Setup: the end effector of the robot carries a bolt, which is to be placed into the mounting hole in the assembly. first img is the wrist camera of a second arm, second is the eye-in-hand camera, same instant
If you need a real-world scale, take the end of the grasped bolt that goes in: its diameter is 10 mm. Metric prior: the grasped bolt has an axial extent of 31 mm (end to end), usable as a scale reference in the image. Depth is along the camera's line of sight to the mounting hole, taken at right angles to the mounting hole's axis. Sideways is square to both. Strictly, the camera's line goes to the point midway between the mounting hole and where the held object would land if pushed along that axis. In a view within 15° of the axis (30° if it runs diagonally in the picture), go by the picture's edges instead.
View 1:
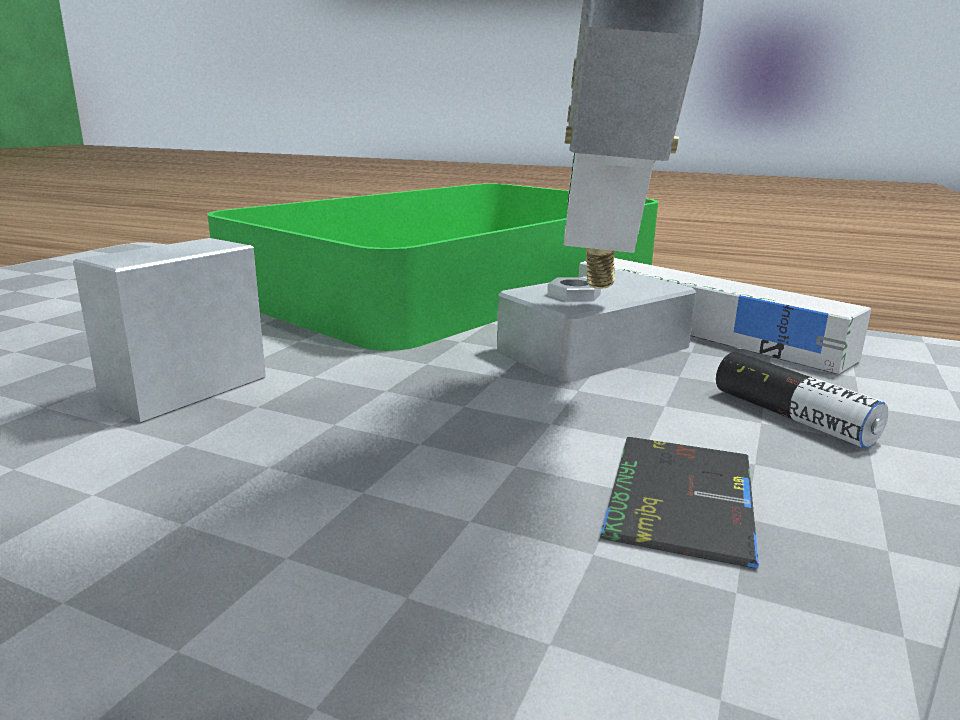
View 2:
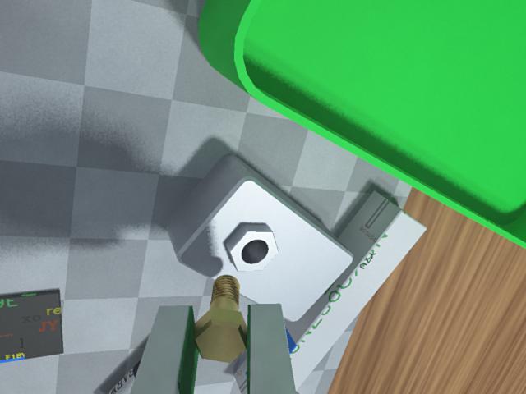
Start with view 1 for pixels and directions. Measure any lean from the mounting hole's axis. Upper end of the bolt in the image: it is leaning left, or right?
left
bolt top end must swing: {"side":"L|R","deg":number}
{"side":"R","deg":5}
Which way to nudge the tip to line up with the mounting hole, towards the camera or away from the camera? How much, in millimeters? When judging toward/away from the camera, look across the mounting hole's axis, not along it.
13 mm away
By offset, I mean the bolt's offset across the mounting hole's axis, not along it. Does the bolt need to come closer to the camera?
No.
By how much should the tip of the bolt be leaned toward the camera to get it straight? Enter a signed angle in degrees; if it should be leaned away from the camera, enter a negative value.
20°
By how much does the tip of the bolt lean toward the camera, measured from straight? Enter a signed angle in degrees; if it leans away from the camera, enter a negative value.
-20°
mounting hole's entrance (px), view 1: [574, 282]
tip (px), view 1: [600, 281]
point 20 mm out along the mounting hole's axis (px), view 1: [578, 229]
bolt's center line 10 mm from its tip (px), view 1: [600, 257]
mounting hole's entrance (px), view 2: [254, 251]
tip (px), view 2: [226, 285]
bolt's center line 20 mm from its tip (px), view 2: [222, 320]
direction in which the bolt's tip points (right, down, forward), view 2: [-0.02, -0.39, 0.92]
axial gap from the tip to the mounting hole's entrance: 4 mm
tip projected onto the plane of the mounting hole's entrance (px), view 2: [223, 278]
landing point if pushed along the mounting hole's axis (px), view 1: [599, 292]
